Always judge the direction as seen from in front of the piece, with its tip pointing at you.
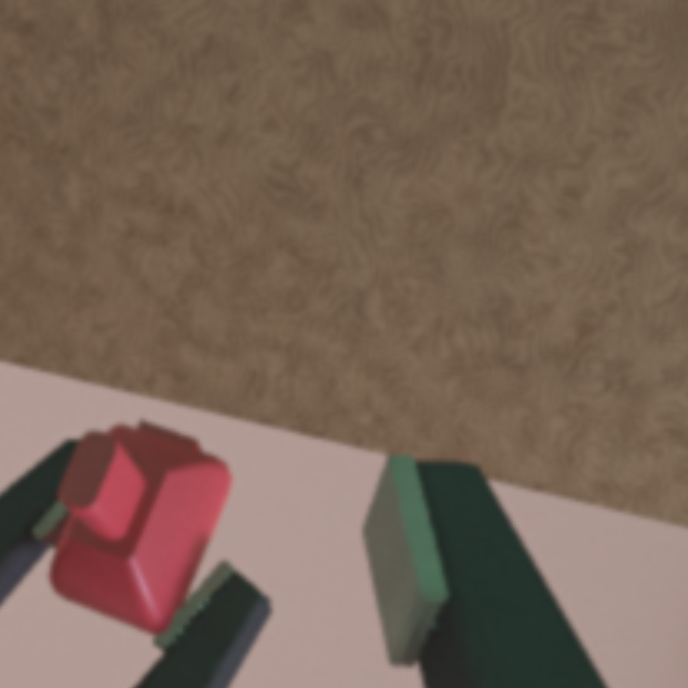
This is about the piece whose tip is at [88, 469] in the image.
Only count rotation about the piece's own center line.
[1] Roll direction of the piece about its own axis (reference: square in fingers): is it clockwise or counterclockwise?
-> counterclockwise
